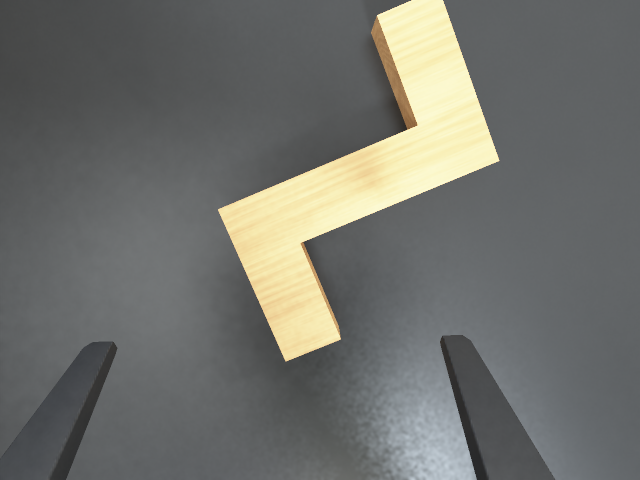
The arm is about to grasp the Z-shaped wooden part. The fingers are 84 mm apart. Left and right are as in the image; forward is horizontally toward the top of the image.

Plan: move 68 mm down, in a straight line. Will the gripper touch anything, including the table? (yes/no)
yes

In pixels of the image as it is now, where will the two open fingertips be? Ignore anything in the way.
[195, 284] and [390, 280]

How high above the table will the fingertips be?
-9 mm
